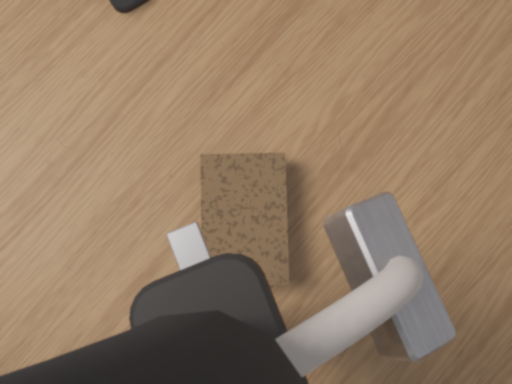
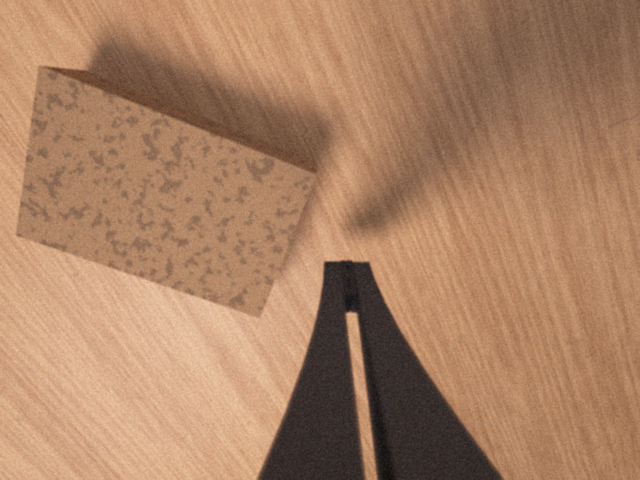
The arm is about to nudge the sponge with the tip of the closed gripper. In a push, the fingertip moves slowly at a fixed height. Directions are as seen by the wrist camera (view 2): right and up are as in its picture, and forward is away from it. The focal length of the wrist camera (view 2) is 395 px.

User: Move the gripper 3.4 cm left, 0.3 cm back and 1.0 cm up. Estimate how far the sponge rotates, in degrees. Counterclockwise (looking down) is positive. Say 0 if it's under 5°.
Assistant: 0

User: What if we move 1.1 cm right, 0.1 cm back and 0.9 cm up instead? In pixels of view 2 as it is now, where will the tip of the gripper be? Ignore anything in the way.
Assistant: [372, 245]

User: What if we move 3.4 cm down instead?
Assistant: [344, 352]

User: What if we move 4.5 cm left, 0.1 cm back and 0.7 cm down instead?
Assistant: [233, 286]
